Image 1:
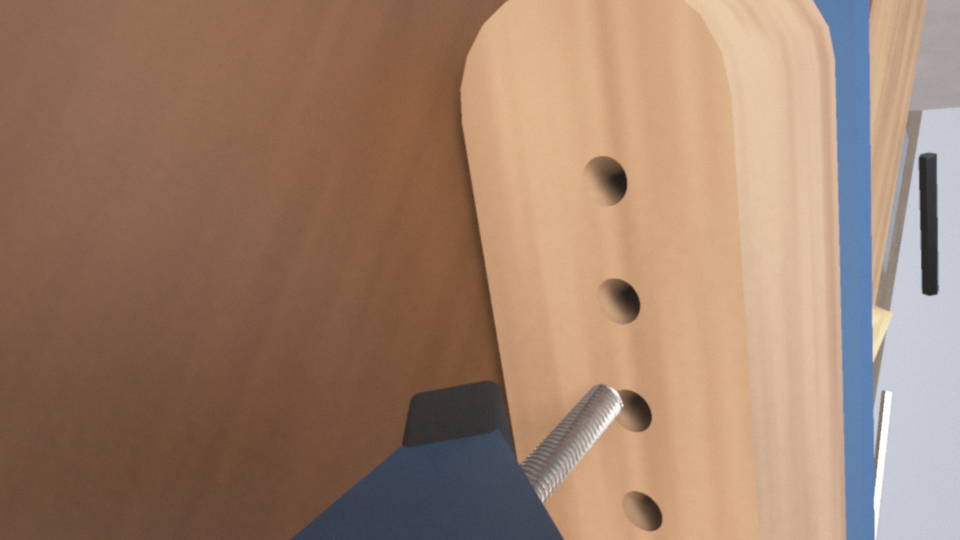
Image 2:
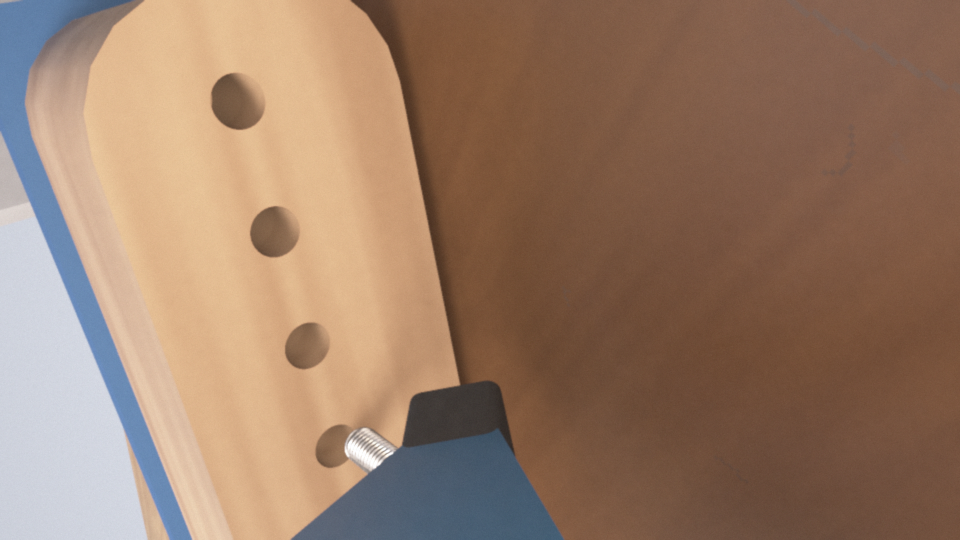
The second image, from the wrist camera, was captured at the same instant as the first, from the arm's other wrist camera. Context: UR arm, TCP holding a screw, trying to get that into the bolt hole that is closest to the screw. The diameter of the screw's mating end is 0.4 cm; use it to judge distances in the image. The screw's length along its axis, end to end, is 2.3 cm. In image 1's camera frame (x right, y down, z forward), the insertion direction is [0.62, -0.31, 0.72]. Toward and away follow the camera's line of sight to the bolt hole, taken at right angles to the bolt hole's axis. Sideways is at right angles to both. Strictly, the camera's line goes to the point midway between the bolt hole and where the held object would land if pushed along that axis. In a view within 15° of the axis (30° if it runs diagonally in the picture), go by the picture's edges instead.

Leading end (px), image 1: [606, 399]
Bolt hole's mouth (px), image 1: [630, 411]
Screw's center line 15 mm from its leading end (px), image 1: [533, 482]
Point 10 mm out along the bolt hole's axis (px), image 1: [580, 457]
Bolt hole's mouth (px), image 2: [336, 446]
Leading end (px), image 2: [360, 443]
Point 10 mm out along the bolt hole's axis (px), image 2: [385, 485]
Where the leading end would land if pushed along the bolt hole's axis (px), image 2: [359, 442]
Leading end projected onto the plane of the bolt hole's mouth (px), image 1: [607, 398]
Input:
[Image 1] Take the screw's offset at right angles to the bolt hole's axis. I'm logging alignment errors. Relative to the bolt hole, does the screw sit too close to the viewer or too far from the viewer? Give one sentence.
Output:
It sits too far from the viewer.
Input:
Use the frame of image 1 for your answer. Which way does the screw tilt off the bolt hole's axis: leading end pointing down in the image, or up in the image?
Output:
Up
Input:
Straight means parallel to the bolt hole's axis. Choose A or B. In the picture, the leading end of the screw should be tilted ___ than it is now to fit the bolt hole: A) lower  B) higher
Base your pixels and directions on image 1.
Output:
A
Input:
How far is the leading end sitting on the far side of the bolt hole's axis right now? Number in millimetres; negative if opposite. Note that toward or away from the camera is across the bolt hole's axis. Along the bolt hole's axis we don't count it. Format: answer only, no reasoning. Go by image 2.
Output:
2.1
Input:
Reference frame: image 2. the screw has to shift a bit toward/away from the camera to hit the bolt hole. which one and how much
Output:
toward, 2.1 mm
